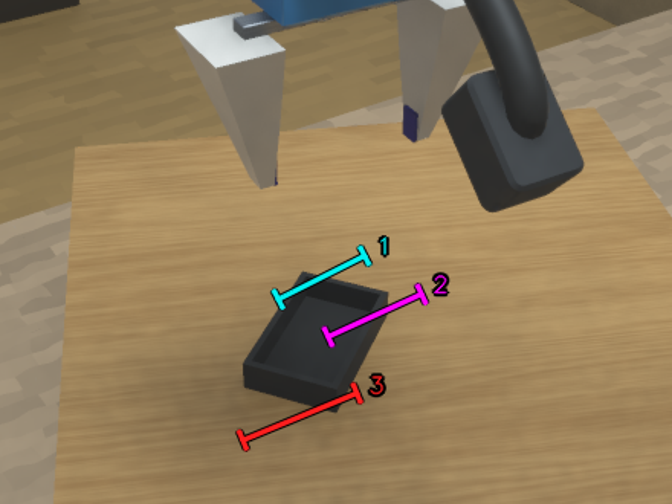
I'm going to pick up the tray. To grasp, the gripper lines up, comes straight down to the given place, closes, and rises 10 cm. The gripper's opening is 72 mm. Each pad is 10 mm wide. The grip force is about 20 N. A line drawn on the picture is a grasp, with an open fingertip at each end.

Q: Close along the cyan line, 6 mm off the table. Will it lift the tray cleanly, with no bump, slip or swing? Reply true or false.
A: false
